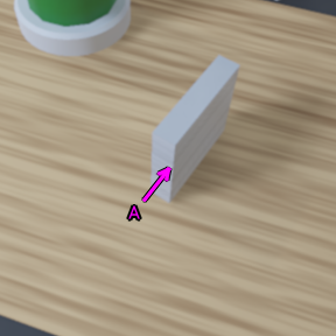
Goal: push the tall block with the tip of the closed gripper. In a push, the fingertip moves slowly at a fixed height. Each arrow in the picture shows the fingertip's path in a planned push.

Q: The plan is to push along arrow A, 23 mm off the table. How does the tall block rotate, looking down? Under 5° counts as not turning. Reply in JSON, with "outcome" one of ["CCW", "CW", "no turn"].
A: {"outcome": "no turn"}

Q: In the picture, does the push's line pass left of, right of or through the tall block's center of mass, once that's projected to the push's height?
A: Through it

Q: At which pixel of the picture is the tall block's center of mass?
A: [193, 131]

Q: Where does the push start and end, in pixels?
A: From [144, 200] to [168, 169]
